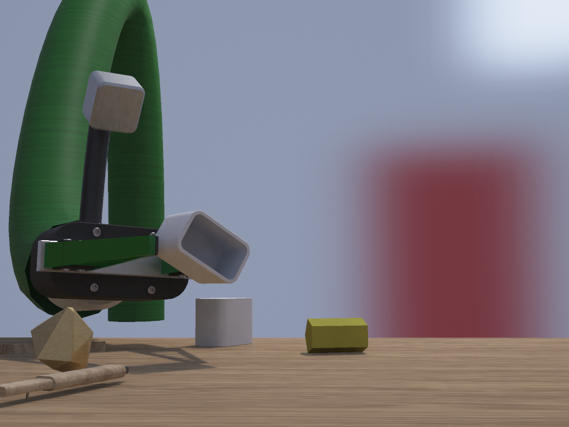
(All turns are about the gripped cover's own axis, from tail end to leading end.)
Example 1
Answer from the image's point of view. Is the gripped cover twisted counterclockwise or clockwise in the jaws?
Clockwise

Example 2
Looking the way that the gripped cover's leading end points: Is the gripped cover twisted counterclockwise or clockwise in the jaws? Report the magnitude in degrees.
Counterclockwise, 28°

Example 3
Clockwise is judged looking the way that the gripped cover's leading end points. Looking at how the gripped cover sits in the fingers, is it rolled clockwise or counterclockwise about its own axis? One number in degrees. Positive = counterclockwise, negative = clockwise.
28
